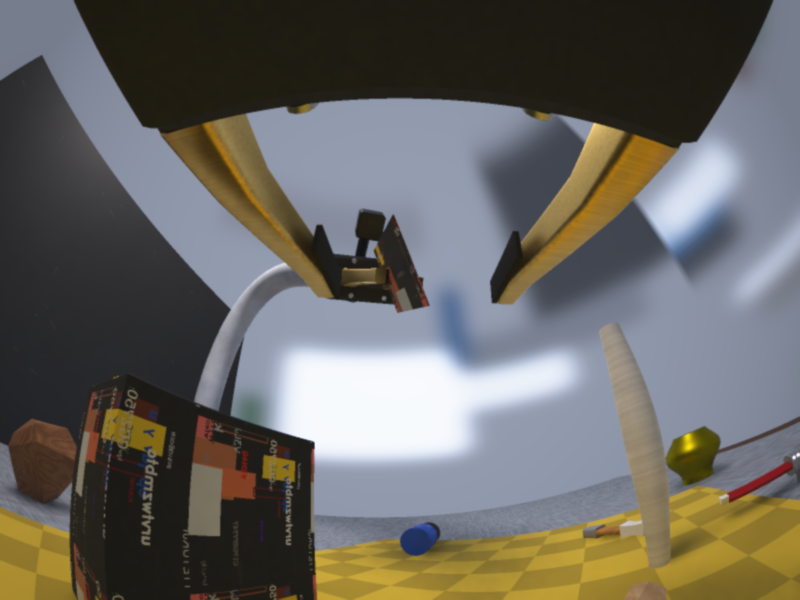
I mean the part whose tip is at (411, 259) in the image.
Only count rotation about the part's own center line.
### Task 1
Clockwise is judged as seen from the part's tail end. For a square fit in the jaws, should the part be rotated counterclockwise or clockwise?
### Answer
counterclockwise
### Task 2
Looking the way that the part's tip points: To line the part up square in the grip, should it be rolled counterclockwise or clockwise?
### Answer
counterclockwise
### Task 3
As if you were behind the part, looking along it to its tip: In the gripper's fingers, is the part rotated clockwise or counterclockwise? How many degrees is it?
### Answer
25 degrees clockwise
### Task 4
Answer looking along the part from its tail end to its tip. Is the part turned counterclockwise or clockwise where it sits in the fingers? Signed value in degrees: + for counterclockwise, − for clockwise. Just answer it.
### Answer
-25
